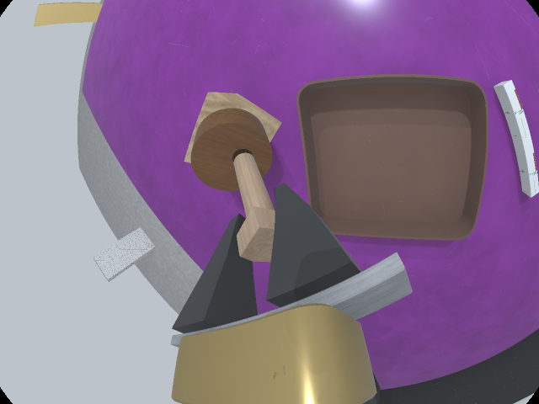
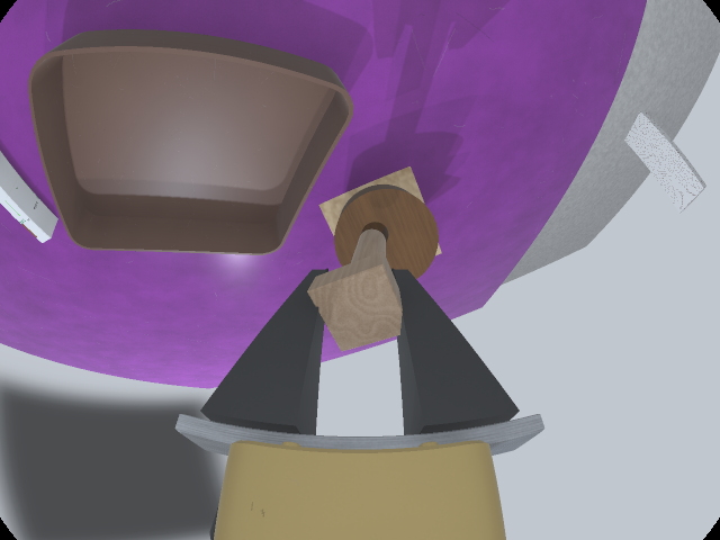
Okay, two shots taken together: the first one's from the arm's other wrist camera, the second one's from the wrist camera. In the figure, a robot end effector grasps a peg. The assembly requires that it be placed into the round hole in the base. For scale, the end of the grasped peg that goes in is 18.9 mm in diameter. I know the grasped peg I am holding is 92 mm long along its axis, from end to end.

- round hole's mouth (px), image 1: (242, 157)
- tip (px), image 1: (244, 162)
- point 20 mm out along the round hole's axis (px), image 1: (244, 170)
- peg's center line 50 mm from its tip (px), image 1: (255, 198)
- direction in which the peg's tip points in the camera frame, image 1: [-0.26, -0.67, 0.70]
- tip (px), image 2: (372, 242)
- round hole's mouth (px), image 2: (374, 235)
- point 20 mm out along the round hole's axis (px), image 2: (376, 243)
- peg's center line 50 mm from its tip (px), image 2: (367, 270)
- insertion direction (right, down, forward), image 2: [0.00, -0.39, 0.92]
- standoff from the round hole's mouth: 11.7 mm
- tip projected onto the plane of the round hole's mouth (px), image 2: (371, 237)
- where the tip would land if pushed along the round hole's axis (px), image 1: (243, 155)
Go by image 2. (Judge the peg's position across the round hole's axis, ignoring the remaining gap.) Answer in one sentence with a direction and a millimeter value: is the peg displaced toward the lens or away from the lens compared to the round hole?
It is displaced 1.5 mm away from the lens.
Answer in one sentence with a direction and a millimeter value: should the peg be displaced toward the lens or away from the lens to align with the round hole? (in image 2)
It should be displaced 1.5 mm toward the lens.
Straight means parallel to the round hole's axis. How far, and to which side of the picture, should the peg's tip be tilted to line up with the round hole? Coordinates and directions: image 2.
5° to the left
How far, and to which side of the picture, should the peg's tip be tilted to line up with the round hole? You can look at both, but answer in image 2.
5° to the left
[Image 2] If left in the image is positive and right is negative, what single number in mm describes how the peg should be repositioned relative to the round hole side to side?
-2.8 mm
